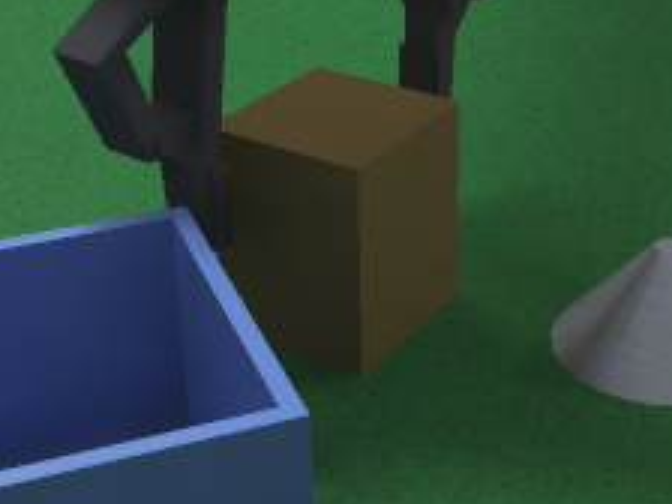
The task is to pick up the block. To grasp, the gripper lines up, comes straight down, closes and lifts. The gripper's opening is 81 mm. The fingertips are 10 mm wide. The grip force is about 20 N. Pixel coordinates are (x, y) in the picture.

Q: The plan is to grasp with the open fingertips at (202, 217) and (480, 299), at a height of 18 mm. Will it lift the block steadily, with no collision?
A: Yes.
